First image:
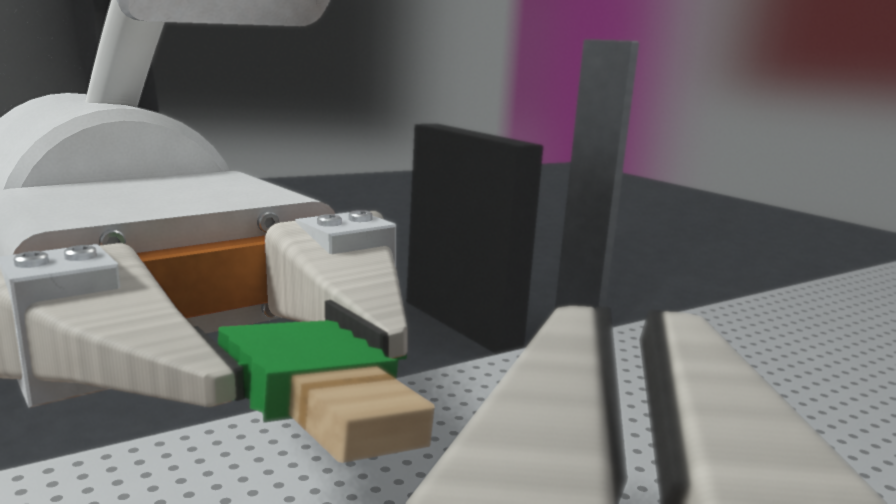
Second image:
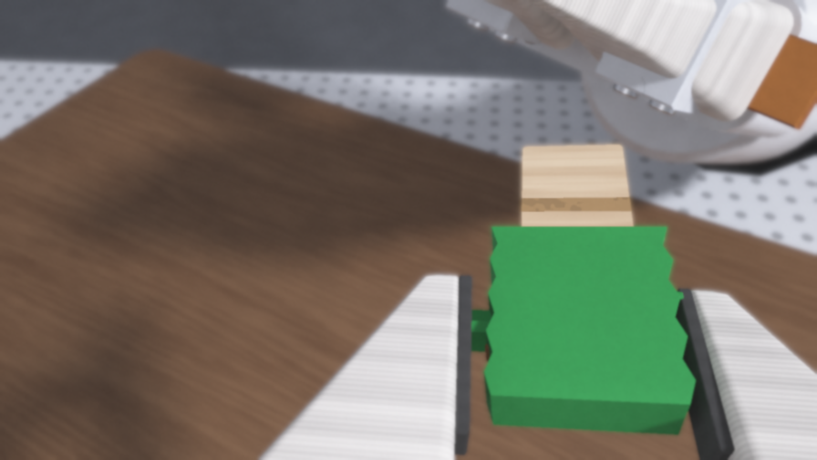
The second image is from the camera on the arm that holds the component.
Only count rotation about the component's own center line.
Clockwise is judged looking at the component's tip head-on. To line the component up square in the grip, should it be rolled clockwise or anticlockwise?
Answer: anticlockwise
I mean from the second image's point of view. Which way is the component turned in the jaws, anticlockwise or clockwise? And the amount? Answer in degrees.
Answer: 8° anticlockwise
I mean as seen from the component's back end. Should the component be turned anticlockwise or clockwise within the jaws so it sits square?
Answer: clockwise
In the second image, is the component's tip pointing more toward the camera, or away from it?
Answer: away
